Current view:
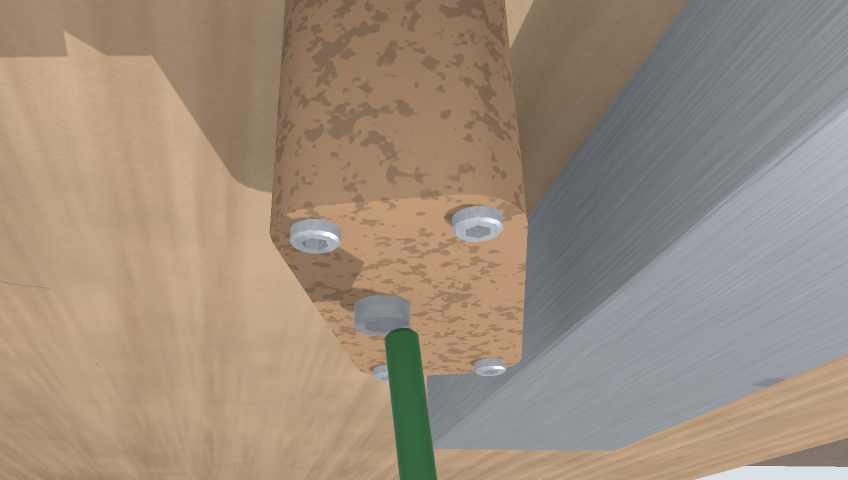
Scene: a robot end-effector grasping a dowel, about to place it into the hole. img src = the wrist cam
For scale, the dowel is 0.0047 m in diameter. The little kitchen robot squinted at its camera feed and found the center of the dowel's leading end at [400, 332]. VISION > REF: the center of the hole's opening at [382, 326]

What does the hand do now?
Tilt the dowel's back end 6° to the left, pivoting on its leading end. Shift the dowel 2 mm to the left and 1 mm further from the camera. Then slide it straight in.
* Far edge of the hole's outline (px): [382, 332]
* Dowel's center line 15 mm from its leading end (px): [414, 443]
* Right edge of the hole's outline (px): [400, 326]
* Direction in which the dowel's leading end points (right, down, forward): [-0.13, -0.90, 0.43]
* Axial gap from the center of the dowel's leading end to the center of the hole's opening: 1 mm
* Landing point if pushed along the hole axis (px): [400, 323]
